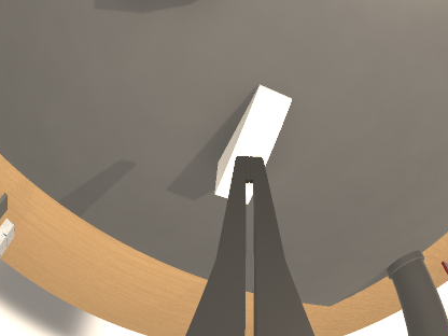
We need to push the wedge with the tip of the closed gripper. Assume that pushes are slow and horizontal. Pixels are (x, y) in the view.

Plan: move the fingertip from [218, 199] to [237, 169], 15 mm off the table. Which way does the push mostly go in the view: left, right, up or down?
up

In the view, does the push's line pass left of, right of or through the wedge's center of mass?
Through it

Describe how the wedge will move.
It slides along with almost no turn.
